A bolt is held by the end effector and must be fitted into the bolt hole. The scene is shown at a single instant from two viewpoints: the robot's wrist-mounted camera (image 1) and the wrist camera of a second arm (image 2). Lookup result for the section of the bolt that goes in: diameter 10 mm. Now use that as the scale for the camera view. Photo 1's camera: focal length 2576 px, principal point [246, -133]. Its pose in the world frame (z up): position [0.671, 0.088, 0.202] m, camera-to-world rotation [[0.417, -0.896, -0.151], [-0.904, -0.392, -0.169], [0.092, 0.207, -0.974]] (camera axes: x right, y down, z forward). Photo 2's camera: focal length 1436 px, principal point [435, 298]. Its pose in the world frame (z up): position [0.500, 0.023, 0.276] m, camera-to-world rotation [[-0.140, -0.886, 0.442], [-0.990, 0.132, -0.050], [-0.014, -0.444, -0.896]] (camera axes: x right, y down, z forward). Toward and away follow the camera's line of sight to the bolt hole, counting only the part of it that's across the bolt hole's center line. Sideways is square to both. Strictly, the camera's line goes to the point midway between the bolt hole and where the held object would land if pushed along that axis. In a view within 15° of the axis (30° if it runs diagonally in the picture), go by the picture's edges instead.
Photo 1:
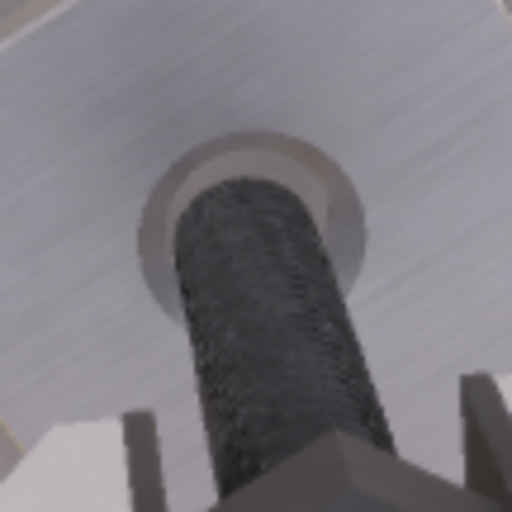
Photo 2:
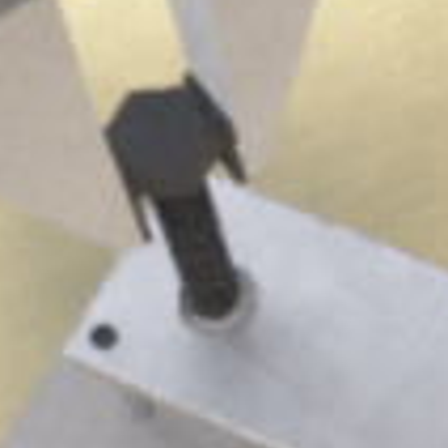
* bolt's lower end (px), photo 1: [245, 243]
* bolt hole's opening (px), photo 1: [252, 240]
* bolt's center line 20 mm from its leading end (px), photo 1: [277, 362]
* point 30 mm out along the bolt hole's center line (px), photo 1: [303, 428]
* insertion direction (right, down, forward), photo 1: [-0.09, -0.21, 0.97]
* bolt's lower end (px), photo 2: [214, 297]
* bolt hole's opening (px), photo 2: [218, 299]
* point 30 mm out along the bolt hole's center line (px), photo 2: [191, 217]
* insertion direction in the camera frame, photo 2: [0.01, 0.44, 0.90]
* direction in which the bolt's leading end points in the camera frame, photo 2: [0.01, 0.44, 0.90]
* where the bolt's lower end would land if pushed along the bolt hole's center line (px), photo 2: [215, 299]
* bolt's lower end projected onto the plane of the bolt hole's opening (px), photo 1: [244, 239]

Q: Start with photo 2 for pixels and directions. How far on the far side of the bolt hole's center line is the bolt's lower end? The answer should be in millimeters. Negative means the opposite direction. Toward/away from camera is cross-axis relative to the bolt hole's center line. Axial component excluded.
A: 0.0

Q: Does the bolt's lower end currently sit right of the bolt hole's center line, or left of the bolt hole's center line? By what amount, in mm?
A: 0.5 mm left

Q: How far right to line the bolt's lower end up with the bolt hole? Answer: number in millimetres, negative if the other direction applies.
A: 0.5

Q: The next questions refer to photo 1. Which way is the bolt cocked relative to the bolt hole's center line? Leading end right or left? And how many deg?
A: 0 deg
